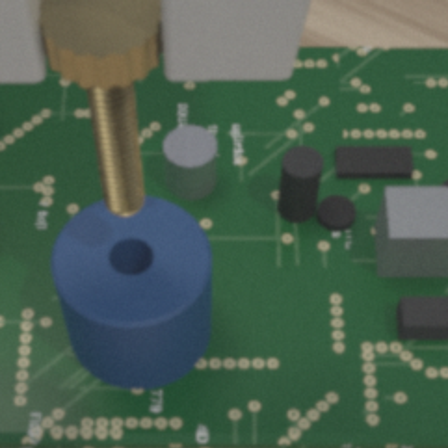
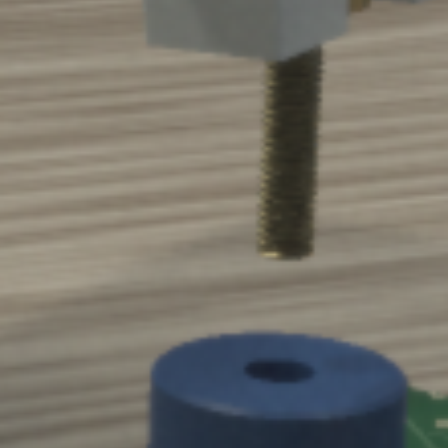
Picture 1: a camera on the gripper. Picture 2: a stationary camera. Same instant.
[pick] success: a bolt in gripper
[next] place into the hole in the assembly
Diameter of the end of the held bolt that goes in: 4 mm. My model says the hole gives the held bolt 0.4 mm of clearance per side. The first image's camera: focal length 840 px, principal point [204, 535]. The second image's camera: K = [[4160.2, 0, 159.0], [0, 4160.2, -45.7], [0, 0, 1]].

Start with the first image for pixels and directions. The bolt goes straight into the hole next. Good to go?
Yes. It's lined up and straight, so slide it straight in.
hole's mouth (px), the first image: [131, 256]
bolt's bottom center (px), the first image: [124, 201]
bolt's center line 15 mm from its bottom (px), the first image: [107, 67]
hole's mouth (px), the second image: [279, 370]
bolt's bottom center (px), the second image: [284, 252]
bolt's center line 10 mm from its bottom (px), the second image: [291, 107]
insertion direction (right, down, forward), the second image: [-0.04, 0.97, 0.22]
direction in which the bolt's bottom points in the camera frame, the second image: [-0.04, 0.97, 0.22]
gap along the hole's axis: 0.0083 m
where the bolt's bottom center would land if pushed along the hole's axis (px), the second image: [279, 370]
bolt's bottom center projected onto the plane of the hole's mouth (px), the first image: [131, 256]
